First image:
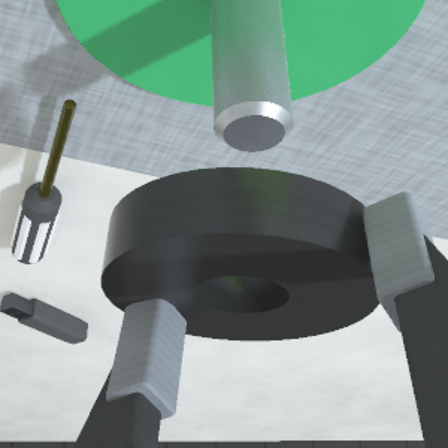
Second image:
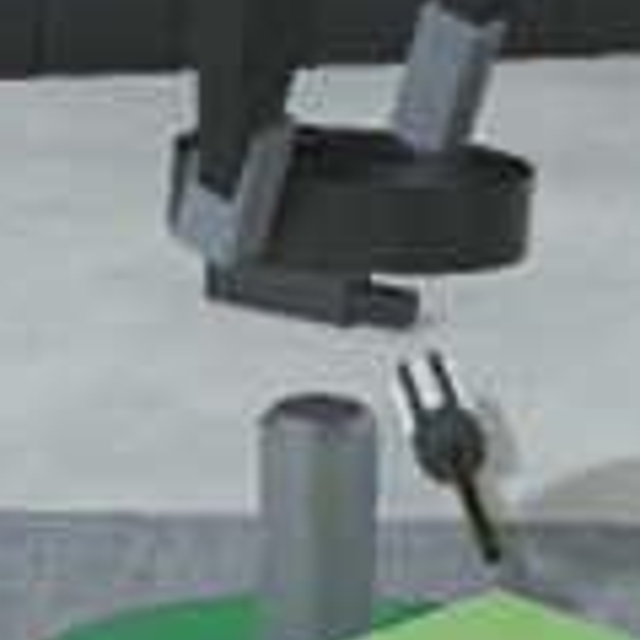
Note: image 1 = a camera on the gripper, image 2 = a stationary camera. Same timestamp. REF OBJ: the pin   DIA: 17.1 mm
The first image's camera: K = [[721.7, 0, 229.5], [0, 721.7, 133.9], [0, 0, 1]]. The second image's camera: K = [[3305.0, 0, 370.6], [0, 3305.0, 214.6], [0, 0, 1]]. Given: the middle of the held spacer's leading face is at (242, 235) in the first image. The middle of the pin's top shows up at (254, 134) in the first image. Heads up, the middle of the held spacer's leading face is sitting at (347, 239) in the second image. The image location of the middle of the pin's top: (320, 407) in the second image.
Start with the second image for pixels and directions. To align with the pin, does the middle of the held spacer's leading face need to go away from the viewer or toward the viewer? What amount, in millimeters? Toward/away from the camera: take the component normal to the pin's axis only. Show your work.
The second image: leading end at (347, 239), pin at (320, 407)
The first image: leading end at (242, 235), pin at (254, 134)
Let g be the gap along the axis, d the offset away from the second image's camera, and s the offset to the right in the second image
s ≈ 3.2 mm
In the second image it looks 23.5 mm out along the axis: 0.95 g + 0.3 d = 23.5
In the first image it looks -3.4 mm across the axis (right is positive): -0.48 d - 0.87 s = -3.4
Solving: g = 24.3 mm, d = 1.3 mm
Answer: toward, 1.3 mm
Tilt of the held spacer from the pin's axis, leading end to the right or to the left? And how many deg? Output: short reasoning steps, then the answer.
Leading end at (347, 239)
10 mm back along its center line: (353, 168)
If it were straight, that would be at (349, 169)
The difference has a component of 3.8 px to the right
At about 7.21 px/mm, that's 3.8 / 7.21 = 0.5 mm
Its tail end leans asin(0.5 / 10) = 3° that way, so its leading end points to the left
Answer: left, 3°
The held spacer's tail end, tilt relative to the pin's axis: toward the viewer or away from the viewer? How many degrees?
away, 4°
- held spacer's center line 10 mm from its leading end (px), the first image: (241, 285)
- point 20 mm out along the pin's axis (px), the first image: (259, 216)
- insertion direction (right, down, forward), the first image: [-0.03, -0.80, 0.60]
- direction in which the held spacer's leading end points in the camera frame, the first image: [0.05, -0.83, 0.56]
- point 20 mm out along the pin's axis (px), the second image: (323, 270)
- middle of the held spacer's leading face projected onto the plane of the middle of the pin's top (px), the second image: (343, 405)
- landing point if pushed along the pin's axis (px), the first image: (237, 133)
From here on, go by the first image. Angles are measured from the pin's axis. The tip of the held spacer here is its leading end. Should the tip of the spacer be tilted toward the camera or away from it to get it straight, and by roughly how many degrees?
Away from the camera, 2°
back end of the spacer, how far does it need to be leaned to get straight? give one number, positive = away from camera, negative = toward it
-2°
